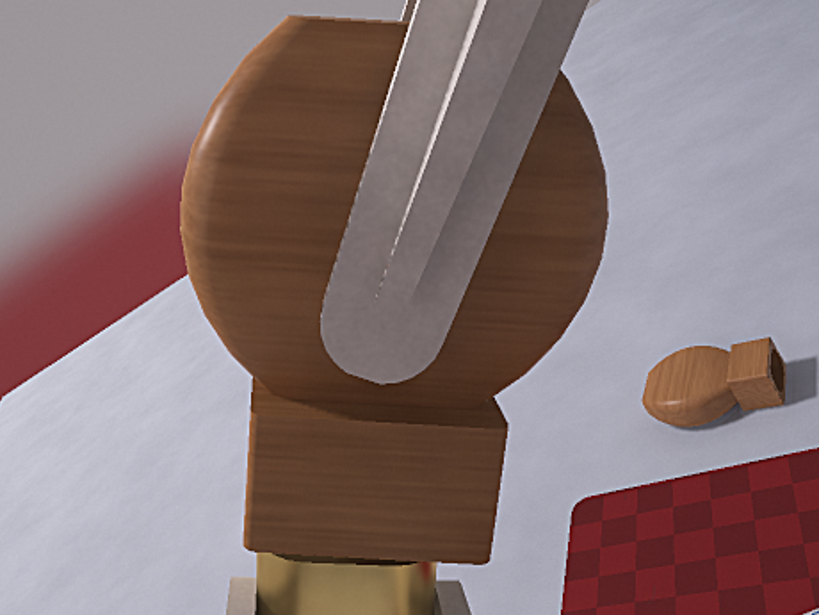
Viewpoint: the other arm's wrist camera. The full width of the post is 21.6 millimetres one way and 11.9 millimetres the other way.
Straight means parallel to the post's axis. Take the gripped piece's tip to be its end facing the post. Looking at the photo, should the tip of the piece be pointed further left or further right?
It should be pointed further right.
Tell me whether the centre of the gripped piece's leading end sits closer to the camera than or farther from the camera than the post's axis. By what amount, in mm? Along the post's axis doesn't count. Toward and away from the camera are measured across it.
1.6 mm closer
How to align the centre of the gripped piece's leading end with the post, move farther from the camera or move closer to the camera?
farther
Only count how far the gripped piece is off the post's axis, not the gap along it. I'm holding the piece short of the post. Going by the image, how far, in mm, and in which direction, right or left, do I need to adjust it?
1.5 mm, left
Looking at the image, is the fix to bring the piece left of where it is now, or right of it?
The fix is to bring it left.
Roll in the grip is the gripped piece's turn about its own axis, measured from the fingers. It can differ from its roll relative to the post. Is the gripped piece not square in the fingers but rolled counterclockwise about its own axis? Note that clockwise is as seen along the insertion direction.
yes
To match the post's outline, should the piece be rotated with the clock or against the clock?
with
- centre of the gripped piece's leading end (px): x=360, y=513
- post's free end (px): x=346, y=532
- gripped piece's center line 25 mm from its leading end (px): x=379, y=311
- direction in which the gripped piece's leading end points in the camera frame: [-0.06, 0.97, 0.25]
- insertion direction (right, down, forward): [0.00, 0.97, 0.24]
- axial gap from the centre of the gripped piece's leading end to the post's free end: 3.7 mm
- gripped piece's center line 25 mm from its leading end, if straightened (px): x=366, y=310
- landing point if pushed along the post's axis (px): x=359, y=541
